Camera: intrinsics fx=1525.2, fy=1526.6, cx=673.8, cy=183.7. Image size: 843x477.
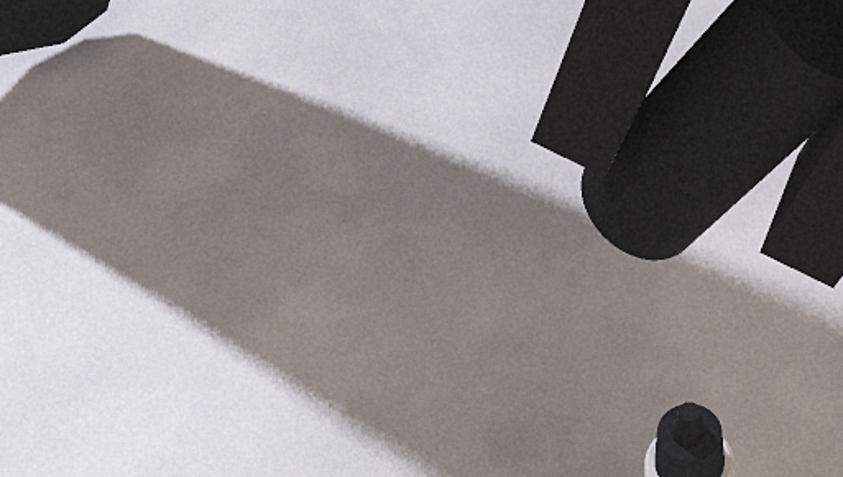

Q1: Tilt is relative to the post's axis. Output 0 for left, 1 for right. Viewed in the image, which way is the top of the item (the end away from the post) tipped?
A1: 1
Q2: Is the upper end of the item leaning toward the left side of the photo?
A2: No
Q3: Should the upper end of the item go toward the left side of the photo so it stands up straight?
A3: Yes
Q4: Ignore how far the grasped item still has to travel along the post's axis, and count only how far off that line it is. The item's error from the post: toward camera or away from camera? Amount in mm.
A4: Toward camera, 2.6 mm.
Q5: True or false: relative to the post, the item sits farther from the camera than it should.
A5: False
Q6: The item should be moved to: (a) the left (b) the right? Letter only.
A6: b
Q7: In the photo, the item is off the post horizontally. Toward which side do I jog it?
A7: The right side
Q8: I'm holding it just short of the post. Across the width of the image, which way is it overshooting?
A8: To the left.
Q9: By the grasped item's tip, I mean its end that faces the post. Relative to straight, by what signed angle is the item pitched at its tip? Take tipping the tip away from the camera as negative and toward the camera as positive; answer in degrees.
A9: -6.6°
